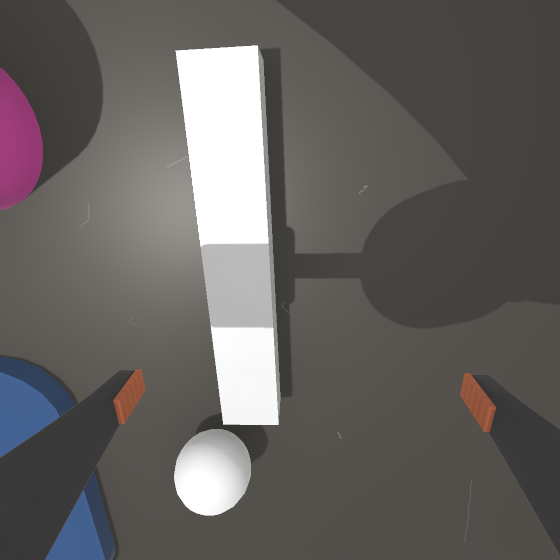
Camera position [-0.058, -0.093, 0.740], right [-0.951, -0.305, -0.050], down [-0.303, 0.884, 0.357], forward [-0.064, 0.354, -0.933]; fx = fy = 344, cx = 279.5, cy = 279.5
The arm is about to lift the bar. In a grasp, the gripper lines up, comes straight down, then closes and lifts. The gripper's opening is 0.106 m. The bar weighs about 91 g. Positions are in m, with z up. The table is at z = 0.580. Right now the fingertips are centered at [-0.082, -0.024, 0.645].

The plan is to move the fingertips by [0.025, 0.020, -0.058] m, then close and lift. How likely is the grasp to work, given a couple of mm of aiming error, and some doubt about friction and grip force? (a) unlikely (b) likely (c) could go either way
b
